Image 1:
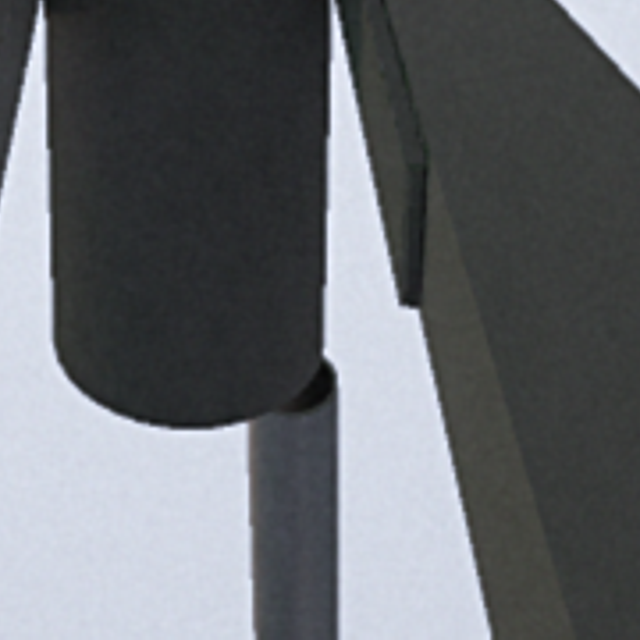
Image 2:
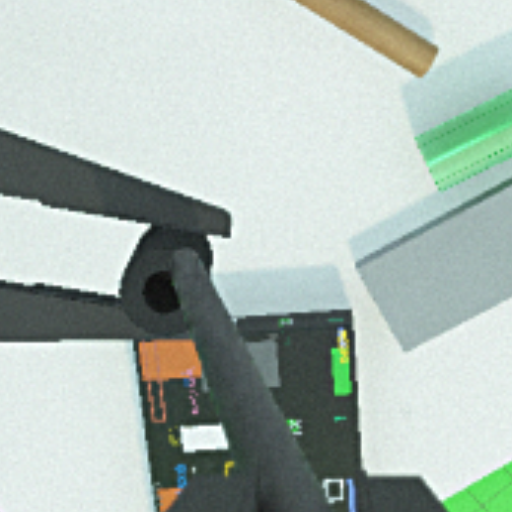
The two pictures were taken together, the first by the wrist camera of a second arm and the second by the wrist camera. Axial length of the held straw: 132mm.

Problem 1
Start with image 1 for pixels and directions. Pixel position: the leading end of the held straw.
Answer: (291, 379)
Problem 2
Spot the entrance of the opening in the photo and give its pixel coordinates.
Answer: (188, 335)
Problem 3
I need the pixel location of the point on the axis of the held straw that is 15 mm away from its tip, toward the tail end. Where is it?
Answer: (295, 566)
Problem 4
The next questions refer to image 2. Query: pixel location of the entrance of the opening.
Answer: (164, 292)
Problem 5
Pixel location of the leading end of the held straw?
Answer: (184, 265)
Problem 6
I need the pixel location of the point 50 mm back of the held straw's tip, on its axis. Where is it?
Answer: (210, 326)
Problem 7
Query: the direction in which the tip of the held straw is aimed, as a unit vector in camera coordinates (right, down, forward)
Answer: [-0.16, -0.21, 0.96]
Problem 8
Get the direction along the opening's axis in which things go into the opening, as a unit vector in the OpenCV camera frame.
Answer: [-0.06, -0.24, 0.97]
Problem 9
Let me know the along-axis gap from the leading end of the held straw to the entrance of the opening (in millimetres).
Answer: 5.0 mm
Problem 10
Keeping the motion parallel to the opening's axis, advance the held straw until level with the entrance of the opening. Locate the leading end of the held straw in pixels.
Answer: (185, 259)
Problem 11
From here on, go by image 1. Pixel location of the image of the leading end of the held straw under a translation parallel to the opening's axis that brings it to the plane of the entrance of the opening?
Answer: (292, 306)
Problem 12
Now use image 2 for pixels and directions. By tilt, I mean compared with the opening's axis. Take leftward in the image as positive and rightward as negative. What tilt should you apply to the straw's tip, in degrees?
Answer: -6.0°
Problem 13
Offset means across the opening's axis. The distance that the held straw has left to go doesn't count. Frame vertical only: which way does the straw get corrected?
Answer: Toward the bottom
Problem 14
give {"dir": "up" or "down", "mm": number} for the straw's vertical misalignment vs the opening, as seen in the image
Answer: {"dir": "up", "mm": 5.5}
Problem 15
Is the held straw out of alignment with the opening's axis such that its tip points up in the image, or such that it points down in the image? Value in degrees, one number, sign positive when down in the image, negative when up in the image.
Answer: 1.1
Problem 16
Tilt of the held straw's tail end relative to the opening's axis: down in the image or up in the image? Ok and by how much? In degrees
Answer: up, 1.1°
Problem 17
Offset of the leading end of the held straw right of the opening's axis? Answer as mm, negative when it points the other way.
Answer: 3.7
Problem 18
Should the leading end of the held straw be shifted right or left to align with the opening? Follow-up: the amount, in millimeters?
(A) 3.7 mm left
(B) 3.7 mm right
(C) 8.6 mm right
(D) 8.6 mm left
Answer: A
